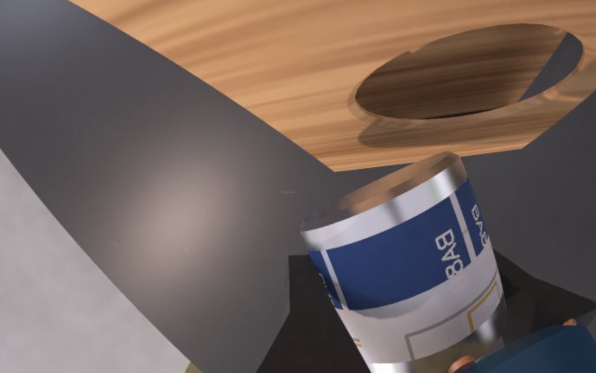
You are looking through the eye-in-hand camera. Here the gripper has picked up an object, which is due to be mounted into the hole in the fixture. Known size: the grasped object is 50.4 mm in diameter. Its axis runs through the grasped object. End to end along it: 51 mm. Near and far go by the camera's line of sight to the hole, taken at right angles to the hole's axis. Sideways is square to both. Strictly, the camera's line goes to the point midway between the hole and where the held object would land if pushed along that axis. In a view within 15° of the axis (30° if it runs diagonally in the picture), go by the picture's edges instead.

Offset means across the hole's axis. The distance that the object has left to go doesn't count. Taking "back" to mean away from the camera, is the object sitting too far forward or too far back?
too far back

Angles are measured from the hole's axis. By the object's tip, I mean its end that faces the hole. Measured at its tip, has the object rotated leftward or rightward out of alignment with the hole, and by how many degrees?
Leftward, 17°
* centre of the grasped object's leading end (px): (376, 186)
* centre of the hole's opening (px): (473, 91)
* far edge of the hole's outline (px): (465, 122)
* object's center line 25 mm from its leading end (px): (407, 266)
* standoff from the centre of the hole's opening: 16.0 mm
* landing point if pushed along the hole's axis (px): (370, 130)
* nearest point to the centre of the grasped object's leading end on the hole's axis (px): (486, 162)
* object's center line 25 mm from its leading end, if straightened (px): (380, 276)
